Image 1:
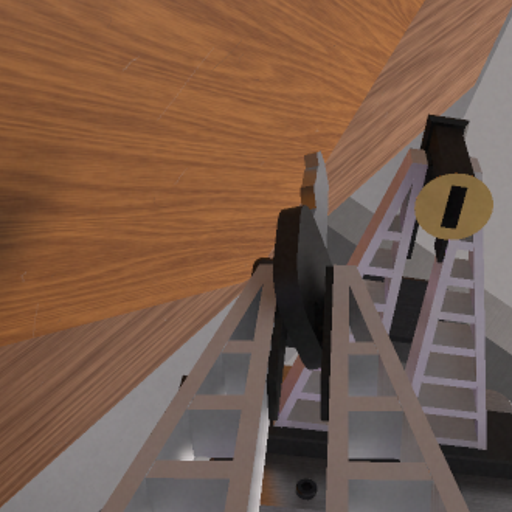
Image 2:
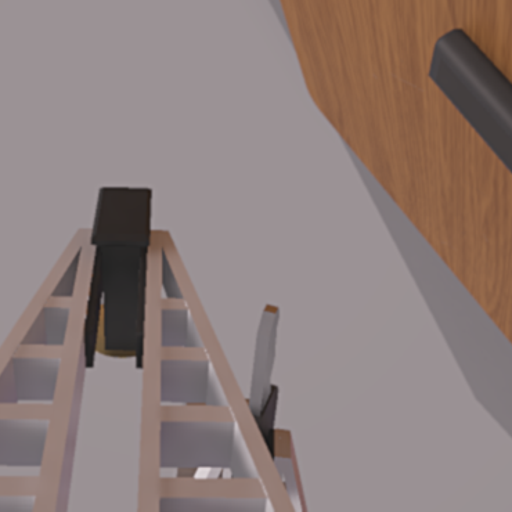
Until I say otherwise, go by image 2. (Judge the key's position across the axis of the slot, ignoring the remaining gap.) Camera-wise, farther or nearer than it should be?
Farther
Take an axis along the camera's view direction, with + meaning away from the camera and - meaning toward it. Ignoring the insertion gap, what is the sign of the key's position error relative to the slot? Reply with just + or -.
+
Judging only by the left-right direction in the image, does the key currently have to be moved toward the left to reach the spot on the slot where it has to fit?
Yes
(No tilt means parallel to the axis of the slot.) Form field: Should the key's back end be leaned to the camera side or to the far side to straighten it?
The back end should be leaned 8.5° to the far side.
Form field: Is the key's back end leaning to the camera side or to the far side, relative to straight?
The back end leans 8.5° to the camera side.
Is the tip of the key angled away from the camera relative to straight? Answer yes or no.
yes
